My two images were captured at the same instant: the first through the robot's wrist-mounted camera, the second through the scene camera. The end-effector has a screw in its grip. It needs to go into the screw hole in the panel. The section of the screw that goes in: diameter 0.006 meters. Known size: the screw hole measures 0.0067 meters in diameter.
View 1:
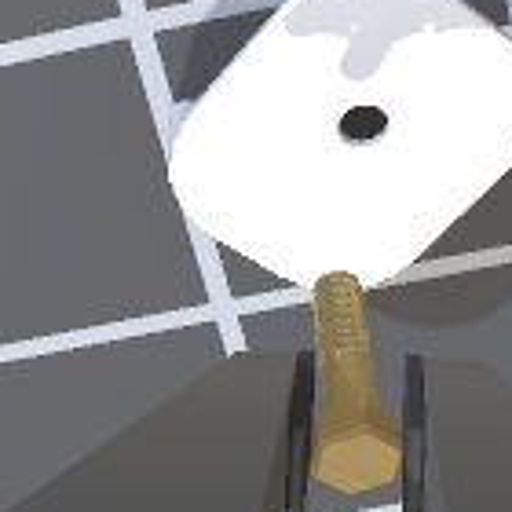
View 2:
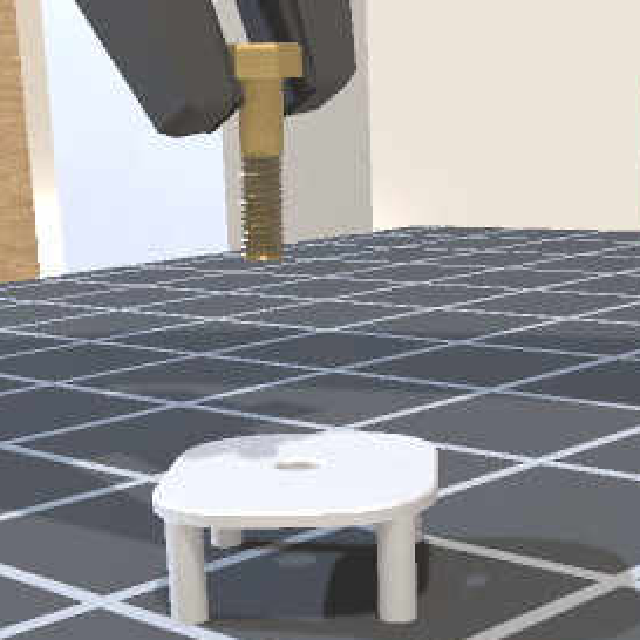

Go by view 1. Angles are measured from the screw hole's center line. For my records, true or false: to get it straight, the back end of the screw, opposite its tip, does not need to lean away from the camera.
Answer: True
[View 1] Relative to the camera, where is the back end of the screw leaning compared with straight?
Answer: Away from the camera
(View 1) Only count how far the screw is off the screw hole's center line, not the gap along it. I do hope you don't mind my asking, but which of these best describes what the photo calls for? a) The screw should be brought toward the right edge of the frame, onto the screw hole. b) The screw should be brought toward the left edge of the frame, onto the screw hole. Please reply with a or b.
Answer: a
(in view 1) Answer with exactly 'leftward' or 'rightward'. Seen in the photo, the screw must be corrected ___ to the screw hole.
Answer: rightward
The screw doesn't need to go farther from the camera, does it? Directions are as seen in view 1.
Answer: No, it doesn't.
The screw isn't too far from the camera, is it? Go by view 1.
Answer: Yes, it is.
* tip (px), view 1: [336, 286]
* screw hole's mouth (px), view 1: [364, 127]
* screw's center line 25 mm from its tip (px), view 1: [355, 445]
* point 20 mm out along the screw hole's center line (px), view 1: [379, 217]
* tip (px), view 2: [263, 257]
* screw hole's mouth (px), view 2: [299, 464]
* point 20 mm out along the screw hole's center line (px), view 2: [292, 326]
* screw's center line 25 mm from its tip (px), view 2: [260, 64]
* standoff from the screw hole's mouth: 30 mm
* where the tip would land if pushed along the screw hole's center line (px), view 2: [273, 473]
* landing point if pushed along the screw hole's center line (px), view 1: [319, 144]
